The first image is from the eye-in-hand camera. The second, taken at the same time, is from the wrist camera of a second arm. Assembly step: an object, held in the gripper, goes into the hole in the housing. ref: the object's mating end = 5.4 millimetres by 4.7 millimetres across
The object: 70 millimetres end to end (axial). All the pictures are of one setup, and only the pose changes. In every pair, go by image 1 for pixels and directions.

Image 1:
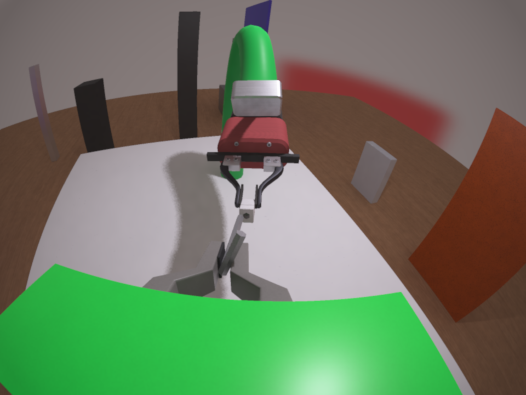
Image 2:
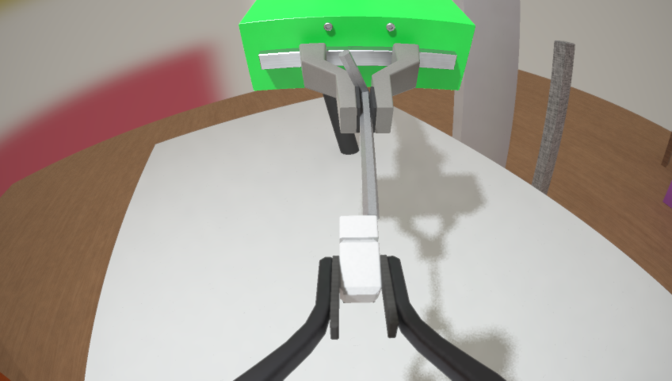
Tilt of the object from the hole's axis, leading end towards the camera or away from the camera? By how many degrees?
0°
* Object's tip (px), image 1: (240, 217)
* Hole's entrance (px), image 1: (246, 215)
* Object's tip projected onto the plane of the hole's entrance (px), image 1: (240, 216)

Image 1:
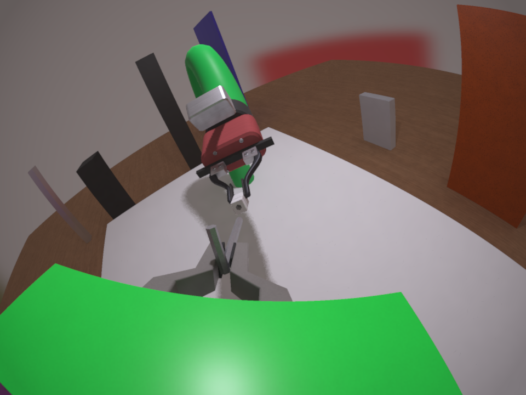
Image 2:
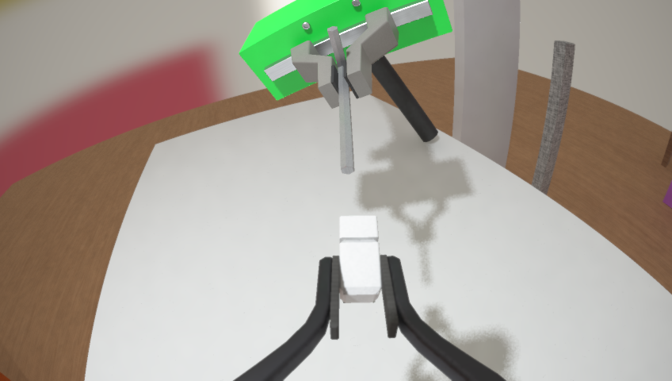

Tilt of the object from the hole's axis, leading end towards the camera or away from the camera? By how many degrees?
Away, 3°
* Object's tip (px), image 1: (239, 219)
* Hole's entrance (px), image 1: (238, 207)
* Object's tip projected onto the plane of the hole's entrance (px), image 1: (242, 208)

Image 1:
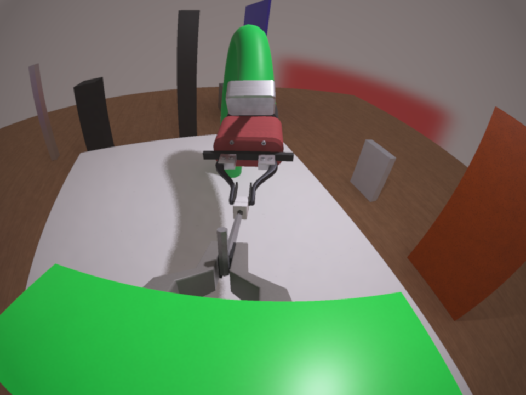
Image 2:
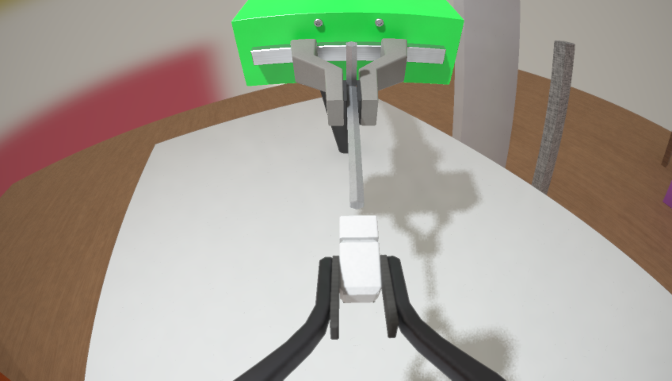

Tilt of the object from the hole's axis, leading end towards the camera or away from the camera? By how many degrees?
0°
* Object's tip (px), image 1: (238, 216)
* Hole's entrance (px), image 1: (239, 212)
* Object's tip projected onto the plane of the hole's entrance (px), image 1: (239, 212)

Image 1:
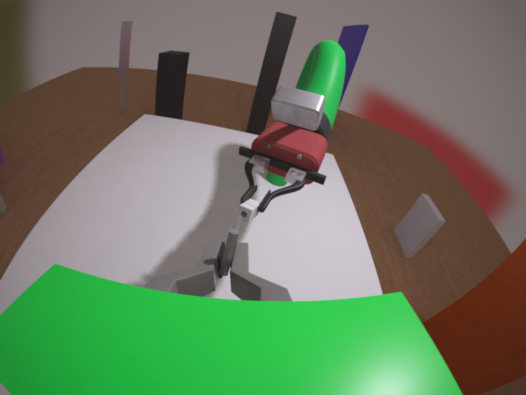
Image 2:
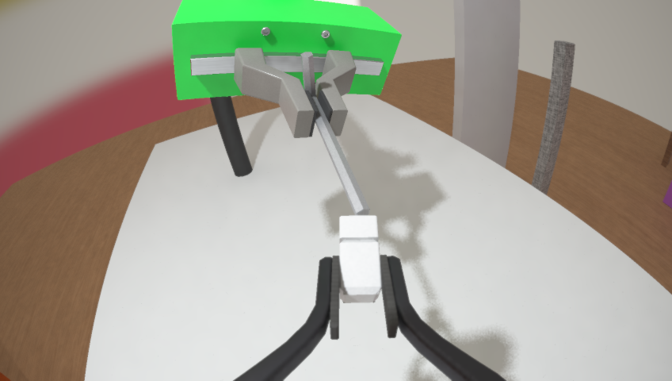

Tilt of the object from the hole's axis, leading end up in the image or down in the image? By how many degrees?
Up, 6°
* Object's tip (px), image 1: (238, 216)
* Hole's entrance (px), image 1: (243, 214)
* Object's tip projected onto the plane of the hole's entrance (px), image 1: (241, 214)

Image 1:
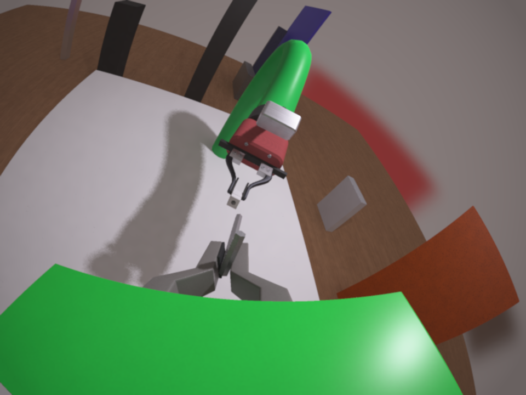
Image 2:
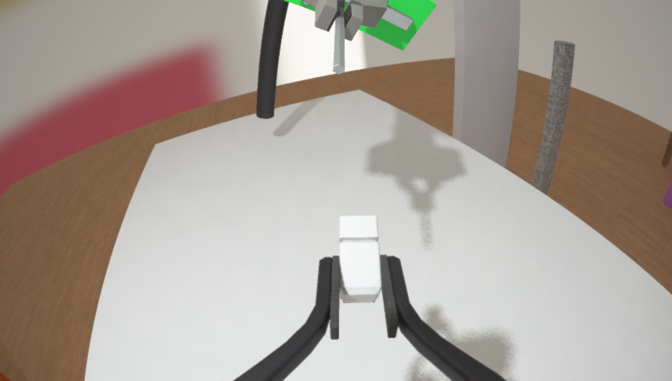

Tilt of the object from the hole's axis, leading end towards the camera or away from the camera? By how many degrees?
Away, 2°
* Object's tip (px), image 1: (238, 216)
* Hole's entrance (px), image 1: (233, 202)
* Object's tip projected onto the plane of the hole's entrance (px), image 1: (245, 190)
